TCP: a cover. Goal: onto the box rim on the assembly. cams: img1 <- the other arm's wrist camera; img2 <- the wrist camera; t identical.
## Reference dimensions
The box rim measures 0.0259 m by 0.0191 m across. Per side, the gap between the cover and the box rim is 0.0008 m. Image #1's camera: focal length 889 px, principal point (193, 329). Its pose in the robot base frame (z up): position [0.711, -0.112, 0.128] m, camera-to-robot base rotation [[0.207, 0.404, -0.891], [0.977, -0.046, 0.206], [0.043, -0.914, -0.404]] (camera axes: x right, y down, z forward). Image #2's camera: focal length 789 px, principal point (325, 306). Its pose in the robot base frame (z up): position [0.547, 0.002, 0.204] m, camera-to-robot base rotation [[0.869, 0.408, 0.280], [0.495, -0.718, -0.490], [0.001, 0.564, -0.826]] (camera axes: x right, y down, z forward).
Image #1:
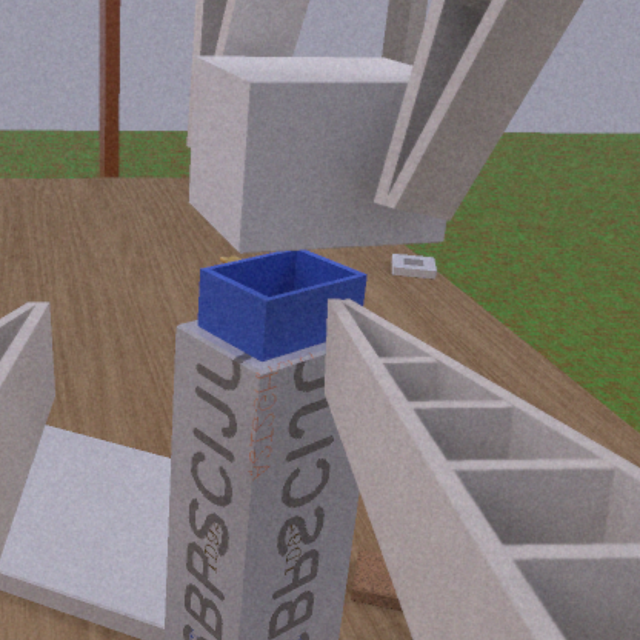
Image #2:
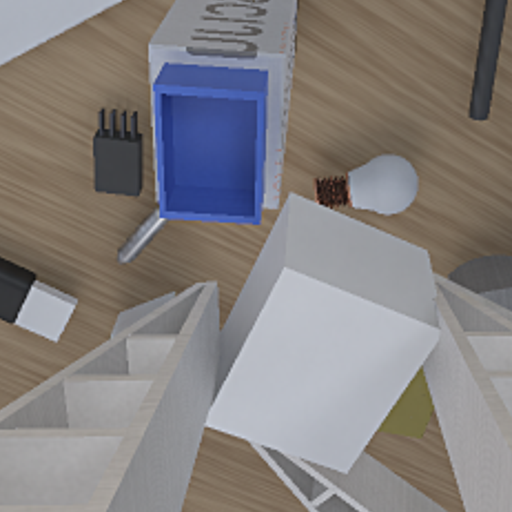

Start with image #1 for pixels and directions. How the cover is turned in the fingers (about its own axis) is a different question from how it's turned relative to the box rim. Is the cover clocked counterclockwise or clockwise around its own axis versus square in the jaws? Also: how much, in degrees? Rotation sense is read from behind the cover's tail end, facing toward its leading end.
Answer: Clockwise, 26°
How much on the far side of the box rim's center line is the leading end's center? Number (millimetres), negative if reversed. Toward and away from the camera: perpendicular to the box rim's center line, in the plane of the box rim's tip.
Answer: -26
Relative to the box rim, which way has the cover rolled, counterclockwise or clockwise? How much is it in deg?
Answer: Clockwise, 21°
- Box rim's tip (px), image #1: (284, 271)
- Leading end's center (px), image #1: (309, 222)
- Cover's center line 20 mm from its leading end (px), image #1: (322, 91)
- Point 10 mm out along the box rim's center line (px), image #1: (288, 221)
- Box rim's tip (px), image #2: (209, 158)
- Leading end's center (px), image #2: (319, 294)
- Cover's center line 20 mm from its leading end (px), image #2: (318, 366)
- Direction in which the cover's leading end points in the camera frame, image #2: [0.00, -0.56, 0.83]
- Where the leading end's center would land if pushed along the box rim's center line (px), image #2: (319, 243)
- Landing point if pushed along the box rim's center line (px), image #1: (299, 327)
